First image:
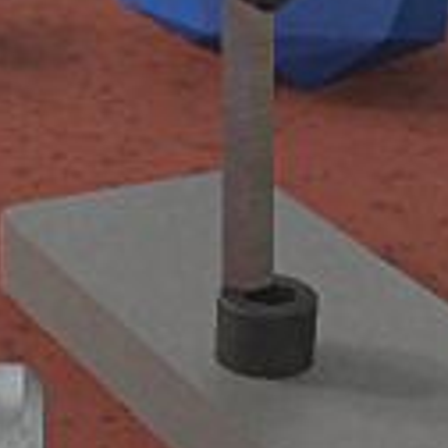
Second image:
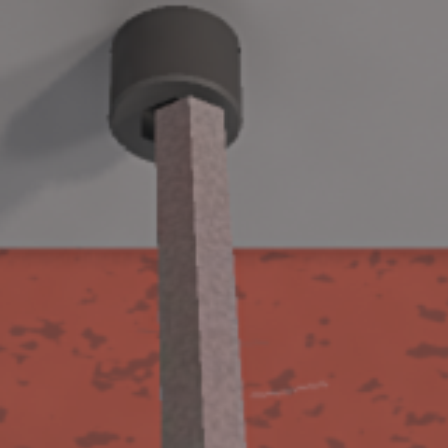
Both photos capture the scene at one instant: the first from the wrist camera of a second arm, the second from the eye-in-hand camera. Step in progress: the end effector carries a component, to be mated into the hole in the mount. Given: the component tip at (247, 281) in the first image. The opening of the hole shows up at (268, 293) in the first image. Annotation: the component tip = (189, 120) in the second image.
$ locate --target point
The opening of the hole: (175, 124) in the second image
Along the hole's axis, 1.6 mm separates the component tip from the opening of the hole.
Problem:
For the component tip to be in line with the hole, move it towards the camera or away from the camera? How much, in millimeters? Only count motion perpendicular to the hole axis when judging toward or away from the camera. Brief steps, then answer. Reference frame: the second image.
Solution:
The second image: leading end at (189, 120), hole at (175, 124)
The first image: leading end at (247, 281), hole at (268, 293)
Let g be the gap along the axis, d the offset away from the second image's camera, and s the offset to the right in the second image
s ≈ 1.3 mm
In the second image it looks -0.3 mm out along the axis: 0.78 g + 0.63 d = -0.3
In the first image it looks -2.8 mm across the axis (right is positive): 0.84 d - 0.55 s = -2.8
Solving: g = 1.6 mm, d = -2.5 mm
Answer: away, 2.5 mm

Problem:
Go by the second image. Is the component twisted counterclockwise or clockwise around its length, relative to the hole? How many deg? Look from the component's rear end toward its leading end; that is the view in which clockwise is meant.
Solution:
0 degrees

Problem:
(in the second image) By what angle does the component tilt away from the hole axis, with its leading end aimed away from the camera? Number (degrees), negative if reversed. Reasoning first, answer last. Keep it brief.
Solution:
If it were straight, the component would be seen about 51° from end-on
It's seen about 48° from end-on
Its rear end leans 51 - 48 = 3° towards the camera, so its leading end points away from the camera
Answer: 3
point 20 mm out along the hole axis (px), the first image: (278, 148)
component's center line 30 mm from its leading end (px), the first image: (248, 60)
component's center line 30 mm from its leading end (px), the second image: (202, 428)
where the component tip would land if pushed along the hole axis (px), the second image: (188, 106)
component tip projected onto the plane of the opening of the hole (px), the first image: (246, 292)

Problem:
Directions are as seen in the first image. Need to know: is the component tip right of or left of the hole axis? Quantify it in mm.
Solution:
left, 2.8 mm

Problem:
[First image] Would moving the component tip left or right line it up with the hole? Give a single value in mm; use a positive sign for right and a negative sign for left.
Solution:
2.8
